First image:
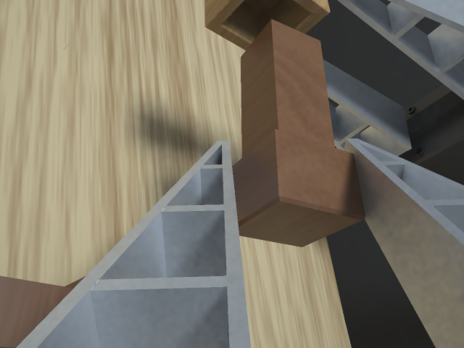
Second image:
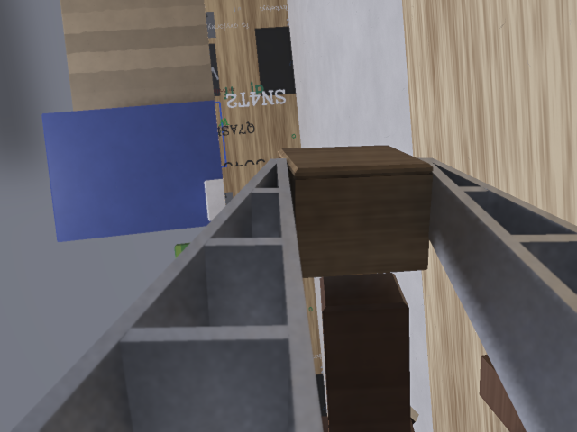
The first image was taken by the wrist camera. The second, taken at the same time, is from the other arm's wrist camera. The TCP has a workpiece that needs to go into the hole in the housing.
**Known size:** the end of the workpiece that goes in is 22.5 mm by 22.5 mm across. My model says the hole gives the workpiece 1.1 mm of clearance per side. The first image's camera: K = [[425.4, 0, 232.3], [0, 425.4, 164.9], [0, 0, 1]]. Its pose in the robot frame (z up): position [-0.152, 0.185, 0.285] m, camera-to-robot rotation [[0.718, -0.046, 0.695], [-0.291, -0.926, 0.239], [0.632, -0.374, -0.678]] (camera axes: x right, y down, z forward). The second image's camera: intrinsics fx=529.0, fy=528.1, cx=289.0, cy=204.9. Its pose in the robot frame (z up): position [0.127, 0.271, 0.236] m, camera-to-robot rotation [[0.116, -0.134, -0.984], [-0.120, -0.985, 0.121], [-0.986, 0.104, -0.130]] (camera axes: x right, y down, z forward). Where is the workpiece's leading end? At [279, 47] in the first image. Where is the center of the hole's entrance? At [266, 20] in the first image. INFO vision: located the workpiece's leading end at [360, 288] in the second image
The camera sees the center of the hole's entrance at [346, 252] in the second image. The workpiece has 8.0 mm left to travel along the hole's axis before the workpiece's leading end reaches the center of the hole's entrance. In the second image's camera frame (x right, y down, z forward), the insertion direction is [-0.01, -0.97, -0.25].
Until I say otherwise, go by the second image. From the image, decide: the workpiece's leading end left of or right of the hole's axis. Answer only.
Right
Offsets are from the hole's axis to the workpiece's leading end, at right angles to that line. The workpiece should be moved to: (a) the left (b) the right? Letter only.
a
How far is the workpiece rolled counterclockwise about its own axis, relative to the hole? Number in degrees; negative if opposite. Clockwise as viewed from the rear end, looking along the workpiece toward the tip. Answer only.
9
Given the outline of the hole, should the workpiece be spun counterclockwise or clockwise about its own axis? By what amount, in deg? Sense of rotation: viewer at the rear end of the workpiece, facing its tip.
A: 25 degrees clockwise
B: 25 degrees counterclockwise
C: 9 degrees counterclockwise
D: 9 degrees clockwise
D
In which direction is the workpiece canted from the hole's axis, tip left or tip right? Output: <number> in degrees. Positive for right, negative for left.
-3
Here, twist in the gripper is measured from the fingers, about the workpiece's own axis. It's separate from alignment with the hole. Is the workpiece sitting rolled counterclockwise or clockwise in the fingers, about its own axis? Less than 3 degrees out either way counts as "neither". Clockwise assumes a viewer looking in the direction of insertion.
Clockwise
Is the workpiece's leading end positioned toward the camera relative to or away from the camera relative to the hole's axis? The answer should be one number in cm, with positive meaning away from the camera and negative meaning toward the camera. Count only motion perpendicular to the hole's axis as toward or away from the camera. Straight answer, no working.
-0.70
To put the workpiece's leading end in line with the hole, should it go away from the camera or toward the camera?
Away
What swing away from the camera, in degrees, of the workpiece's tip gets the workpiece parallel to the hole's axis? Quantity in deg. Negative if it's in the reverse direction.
1
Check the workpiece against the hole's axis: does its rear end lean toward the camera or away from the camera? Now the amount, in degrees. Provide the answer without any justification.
Away, 1 degree
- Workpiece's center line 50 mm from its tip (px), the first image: [287, 157]
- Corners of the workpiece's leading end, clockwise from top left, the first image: [272, 19], [316, 39], [285, 70], [244, 54]
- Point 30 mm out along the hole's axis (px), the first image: [273, 77]
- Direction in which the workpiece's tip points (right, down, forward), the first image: [0.00, -0.88, 0.48]
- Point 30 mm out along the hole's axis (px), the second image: [345, 345]
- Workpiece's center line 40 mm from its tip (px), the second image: [365, 412]
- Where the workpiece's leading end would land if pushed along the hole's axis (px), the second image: [361, 261]
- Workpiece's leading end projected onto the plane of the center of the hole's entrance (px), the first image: [277, 33]
